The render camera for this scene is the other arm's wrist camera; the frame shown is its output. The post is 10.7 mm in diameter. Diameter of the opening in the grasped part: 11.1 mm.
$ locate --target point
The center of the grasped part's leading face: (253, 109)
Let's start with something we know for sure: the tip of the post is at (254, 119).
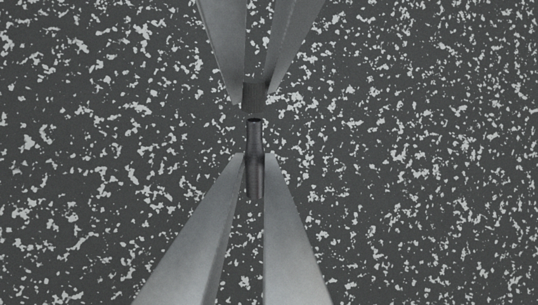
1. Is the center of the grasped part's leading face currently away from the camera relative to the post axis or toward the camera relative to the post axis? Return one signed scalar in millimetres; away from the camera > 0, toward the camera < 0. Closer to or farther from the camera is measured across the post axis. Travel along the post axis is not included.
+2.8
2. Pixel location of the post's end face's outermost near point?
(254, 122)
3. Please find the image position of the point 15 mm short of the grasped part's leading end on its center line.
(253, 85)
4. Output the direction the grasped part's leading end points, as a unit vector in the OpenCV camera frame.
[-0.03, 0.86, 0.51]
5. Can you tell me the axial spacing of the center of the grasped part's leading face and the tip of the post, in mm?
6.0 mm
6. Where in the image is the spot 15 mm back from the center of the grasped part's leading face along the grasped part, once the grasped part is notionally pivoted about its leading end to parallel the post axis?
(252, 84)
